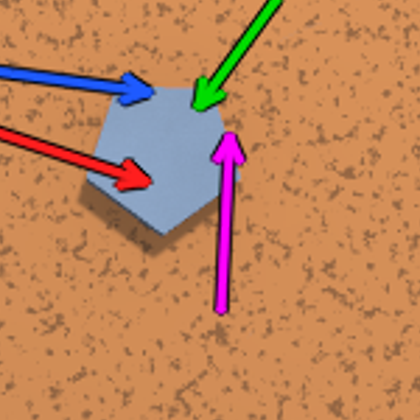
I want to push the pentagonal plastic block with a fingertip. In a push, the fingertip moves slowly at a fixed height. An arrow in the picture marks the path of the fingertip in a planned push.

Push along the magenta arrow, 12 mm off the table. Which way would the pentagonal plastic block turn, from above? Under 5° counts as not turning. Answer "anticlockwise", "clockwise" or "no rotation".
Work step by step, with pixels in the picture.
The push goes from (221, 309) to (229, 137).
In the picture, it goes mostly up.
The center of mass is at (162, 155).
The push's line passes right of the center of mass.
Pushing up, right of the center of mass, turns it counterclockwise.
Answer: anticlockwise
